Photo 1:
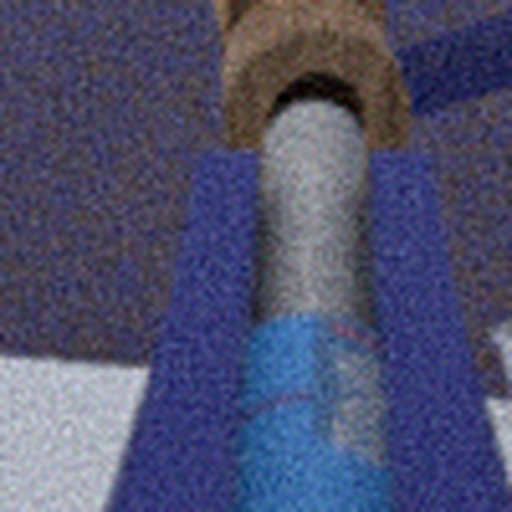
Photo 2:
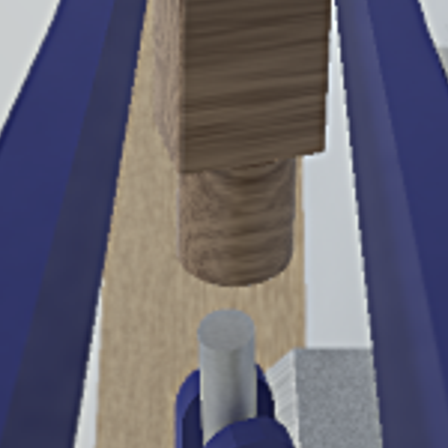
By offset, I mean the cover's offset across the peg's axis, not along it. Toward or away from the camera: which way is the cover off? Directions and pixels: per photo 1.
Away from the camera
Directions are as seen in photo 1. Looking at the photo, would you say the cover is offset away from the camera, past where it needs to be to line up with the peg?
Yes
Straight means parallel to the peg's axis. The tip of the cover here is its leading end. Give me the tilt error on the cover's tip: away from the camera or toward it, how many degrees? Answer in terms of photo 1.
Toward the camera, 4°
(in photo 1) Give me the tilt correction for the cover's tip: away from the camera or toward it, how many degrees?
Away from the camera, 4°
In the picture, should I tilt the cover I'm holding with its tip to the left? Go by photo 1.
Yes
